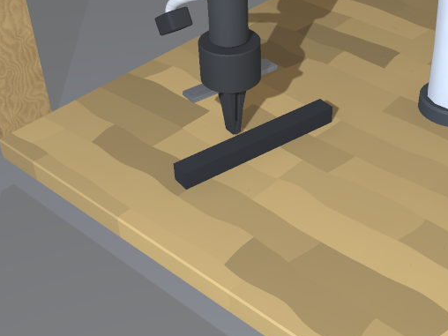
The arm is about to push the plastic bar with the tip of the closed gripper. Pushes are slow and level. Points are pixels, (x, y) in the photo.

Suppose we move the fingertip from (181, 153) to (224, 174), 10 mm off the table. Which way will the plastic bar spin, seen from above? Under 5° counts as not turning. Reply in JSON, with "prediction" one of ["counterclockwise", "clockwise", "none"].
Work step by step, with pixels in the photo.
In the photo, it goes mostly right.
The center of mass is at (256, 141).
The push's line passes below the center of mass.
Pushing right, below the center of mass, turns it counterclockwise.
Answer: {"prediction": "counterclockwise"}
